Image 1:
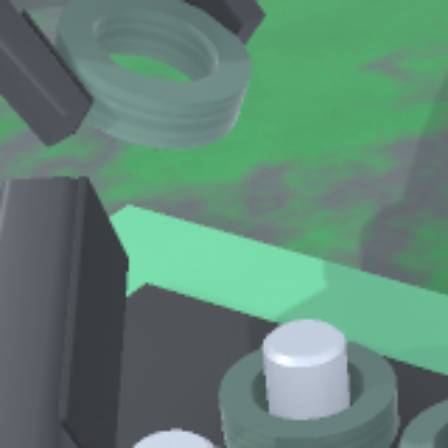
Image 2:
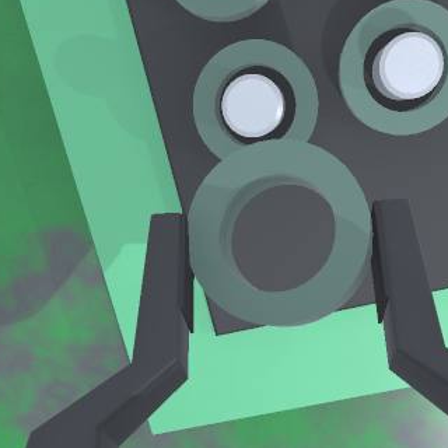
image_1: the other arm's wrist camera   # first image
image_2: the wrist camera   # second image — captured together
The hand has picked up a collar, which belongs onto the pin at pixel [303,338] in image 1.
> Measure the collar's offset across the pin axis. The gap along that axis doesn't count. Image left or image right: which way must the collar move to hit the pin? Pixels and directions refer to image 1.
Image right
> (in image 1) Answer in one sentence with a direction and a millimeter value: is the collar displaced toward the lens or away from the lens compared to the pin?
It is displaced 13 mm away from the lens.
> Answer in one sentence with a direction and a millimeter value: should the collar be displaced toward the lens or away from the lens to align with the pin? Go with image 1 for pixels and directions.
It should be displaced 13 mm toward the lens.
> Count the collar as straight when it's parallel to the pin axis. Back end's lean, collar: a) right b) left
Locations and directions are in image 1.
a
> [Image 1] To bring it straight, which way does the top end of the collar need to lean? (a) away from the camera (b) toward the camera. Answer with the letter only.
a
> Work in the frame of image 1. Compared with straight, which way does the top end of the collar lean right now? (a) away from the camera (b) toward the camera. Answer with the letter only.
b
